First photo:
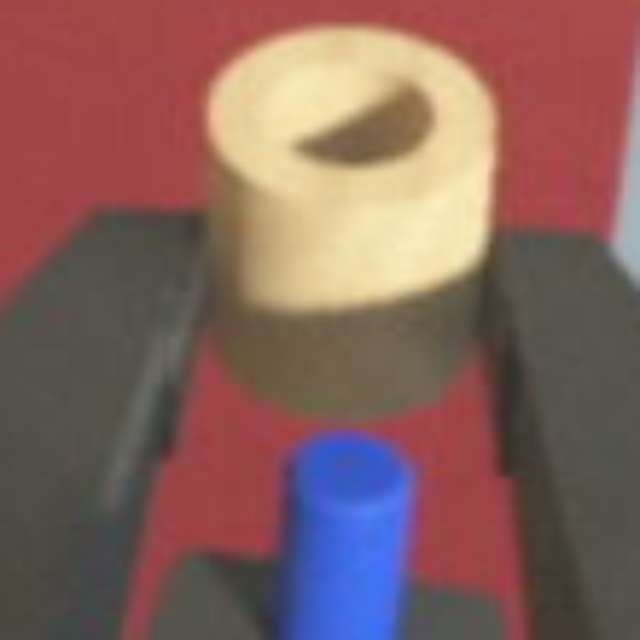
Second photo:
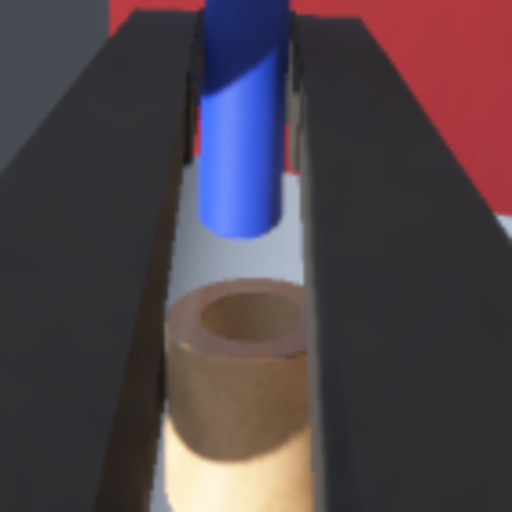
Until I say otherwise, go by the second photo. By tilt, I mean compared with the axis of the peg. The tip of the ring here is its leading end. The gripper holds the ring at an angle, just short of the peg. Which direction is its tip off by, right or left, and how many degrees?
Left, 2.4 degrees
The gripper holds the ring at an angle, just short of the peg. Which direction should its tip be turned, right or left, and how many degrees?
Right, 2.4 degrees
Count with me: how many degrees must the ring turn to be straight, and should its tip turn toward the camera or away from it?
9.4 degrees, toward the camera.
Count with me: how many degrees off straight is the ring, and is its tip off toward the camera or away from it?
9.4 degrees, away from the camera.
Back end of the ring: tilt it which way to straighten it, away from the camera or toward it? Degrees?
Away from the camera, 9.4°
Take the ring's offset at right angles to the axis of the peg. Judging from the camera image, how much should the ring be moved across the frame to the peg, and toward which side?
2 mm toward the left
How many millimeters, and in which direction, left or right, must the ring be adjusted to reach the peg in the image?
2 mm, left
